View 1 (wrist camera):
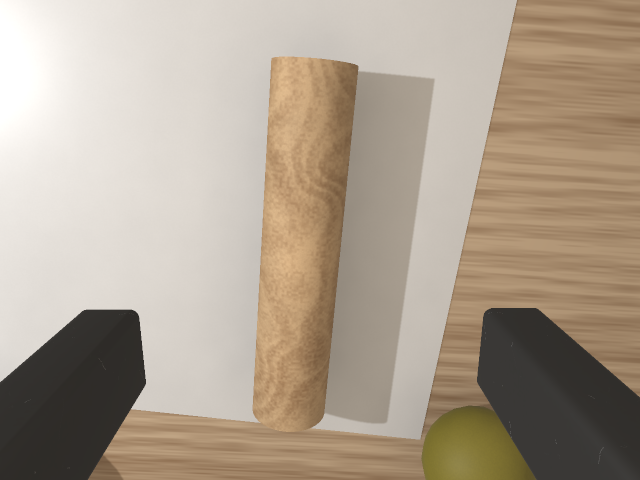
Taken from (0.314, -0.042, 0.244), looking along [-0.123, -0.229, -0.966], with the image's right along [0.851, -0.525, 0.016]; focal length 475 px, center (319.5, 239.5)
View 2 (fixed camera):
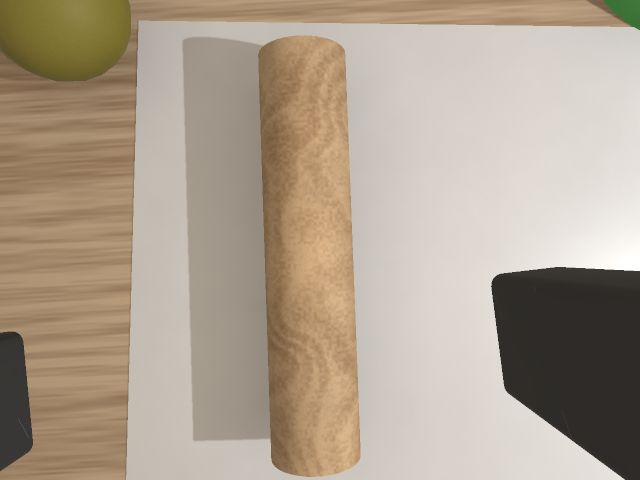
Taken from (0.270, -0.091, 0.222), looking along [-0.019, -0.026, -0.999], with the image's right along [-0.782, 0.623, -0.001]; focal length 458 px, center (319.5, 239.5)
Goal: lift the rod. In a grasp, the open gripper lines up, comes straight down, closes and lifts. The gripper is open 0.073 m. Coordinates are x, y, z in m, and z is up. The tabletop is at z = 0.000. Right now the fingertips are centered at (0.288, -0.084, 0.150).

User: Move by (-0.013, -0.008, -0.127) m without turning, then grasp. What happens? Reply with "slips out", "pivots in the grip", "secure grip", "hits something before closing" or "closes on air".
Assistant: secure grip

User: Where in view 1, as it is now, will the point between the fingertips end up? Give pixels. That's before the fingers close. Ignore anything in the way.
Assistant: (297, 248)

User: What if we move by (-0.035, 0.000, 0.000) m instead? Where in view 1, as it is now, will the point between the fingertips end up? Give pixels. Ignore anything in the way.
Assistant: (181, 422)

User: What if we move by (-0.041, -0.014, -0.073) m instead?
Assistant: (239, 335)
